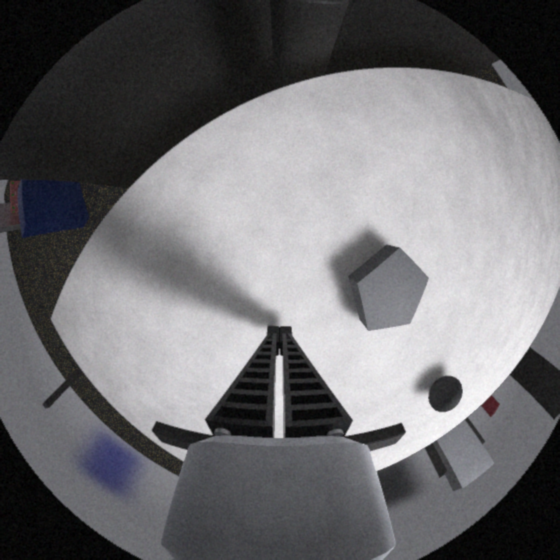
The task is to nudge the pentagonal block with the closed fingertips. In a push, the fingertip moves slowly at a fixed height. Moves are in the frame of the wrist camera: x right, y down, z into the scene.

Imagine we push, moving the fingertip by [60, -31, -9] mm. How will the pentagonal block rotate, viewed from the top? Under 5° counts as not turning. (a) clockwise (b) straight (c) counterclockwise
a
